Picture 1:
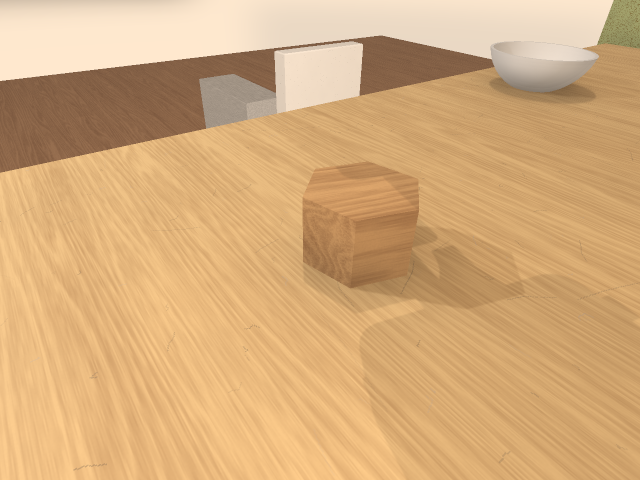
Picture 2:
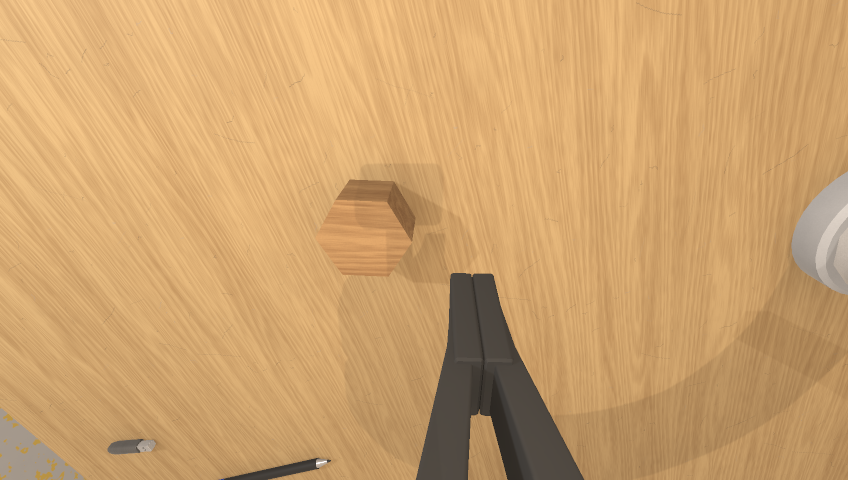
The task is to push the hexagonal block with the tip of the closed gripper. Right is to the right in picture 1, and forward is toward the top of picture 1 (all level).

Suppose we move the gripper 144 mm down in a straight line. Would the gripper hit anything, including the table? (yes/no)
yes
